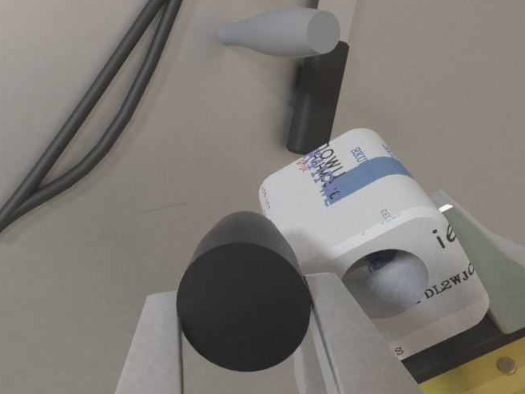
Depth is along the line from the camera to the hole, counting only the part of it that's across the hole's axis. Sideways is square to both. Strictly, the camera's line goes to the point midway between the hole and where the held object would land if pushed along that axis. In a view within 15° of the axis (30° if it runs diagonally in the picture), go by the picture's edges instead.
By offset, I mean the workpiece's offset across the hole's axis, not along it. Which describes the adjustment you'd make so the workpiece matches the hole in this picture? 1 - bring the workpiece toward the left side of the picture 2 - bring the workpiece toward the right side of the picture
2
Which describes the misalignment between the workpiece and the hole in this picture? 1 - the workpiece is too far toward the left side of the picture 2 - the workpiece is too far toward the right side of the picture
1
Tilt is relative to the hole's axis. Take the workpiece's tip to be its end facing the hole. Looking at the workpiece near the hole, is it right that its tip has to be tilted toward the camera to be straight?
Yes
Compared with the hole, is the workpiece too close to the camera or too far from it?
Too close
